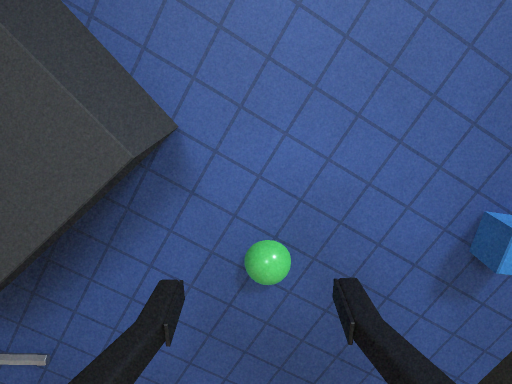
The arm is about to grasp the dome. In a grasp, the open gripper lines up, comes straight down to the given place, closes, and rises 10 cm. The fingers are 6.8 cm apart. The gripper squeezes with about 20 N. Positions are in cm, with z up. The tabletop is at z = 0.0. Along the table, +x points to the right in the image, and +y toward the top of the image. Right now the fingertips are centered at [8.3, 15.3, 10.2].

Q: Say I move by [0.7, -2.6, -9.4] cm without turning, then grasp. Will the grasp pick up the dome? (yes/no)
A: no

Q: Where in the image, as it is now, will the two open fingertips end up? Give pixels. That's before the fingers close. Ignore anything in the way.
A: [220, 243] and [312, 242]
